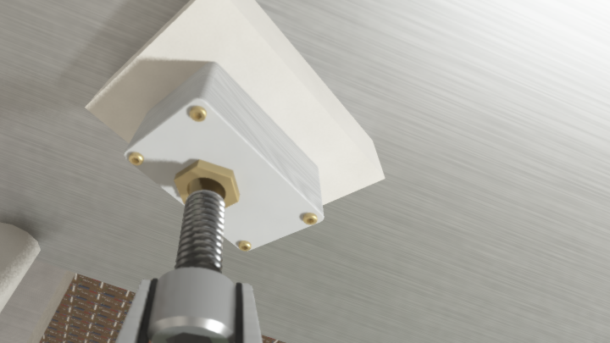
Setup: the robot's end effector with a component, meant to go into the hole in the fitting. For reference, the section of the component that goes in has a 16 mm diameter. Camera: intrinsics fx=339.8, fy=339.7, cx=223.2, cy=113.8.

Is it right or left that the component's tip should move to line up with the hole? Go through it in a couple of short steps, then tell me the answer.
Leading end at (205, 202), hole at (206, 191)
Gap along the axis ≈ 10.0 mm
Pushed straight in, it lands at (209, 184)
Its miss has a component of 1.7 px right
Scale that way ≈ 2.36 px/mm
Offset = 1.7 / 2.36 = 0.7 mm
So: left
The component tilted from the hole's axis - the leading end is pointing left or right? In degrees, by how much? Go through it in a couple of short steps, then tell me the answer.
Leading end at (205, 202)
30 mm back along its center line: (197, 275)
If it were straight, that would be at (187, 274)
The difference has a component of 10.0 px right
At about 3.09 px/mm, that's 10.0 / 3.09 = 3.2 mm
Its back end leans asin(3.2 / 30) = 6° that way, so its leading end points left
So: left, 6 degrees
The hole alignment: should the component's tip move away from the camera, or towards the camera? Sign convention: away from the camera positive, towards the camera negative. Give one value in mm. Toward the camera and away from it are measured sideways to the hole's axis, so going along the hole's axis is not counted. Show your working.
Leading end at (205, 202), hole at (206, 191)
Gap along the axis ≈ 10.0 mm
Pushed straight in, it lands at (209, 184)
Its miss has a component of 8.1 px towards the camera
Scale that way ≈ 1.6 px/mm
Offset = 8.1 / 1.6 = 5.1 mm
So: +5.1
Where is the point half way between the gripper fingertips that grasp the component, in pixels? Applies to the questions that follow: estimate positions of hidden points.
(197, 284)
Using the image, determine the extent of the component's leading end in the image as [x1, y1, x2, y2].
[187, 190, 223, 214]
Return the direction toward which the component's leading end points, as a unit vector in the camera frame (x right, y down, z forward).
[0.04, -0.57, 0.82]
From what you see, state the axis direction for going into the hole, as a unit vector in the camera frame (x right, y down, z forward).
[0.15, -0.57, 0.81]
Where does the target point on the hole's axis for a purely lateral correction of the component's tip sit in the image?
(201, 210)
